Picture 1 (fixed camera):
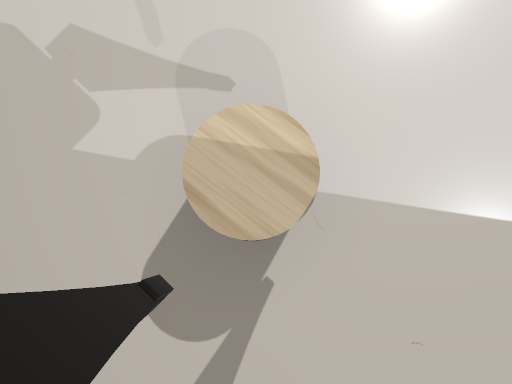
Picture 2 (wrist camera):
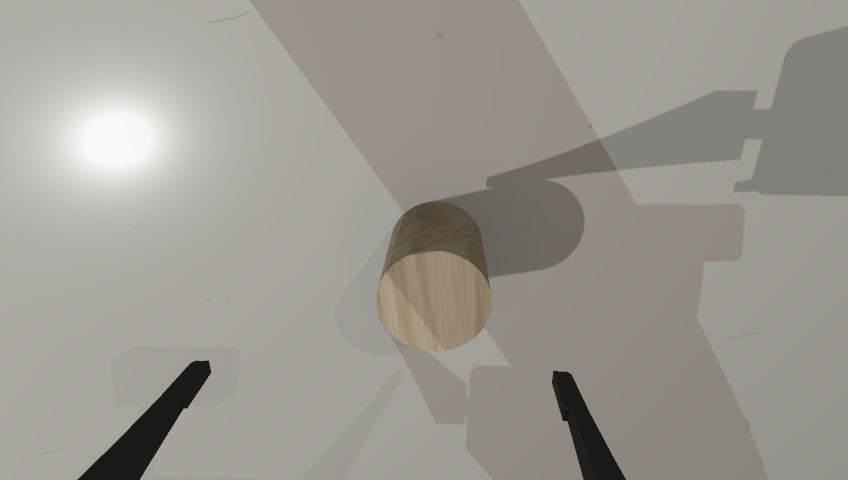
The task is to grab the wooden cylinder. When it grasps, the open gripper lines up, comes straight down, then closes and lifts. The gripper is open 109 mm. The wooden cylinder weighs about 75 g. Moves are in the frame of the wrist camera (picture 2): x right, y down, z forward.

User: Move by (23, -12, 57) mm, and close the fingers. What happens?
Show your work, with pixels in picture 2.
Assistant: Open fingertips: (320, 304) and (573, 311)
Their height above the table: 66 mm
Way in: clear.
Between the pads: nothing. They close 3 mm short of it.
Answer: The fingers miss it, and close on air.
